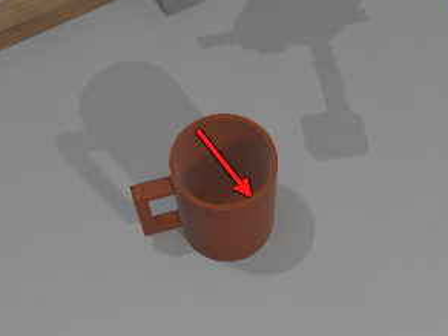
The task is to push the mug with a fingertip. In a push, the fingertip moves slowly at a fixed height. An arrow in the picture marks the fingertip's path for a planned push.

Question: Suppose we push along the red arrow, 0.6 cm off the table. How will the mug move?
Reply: It slides, and turns clockwise by about 25° (seen from above).
